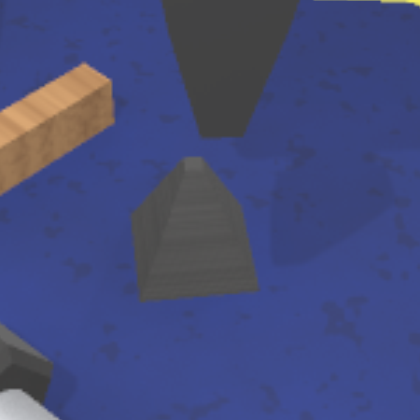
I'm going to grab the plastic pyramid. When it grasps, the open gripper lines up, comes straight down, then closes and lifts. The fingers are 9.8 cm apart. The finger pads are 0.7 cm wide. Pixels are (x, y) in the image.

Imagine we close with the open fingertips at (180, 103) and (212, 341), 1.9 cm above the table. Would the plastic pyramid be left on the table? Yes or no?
No
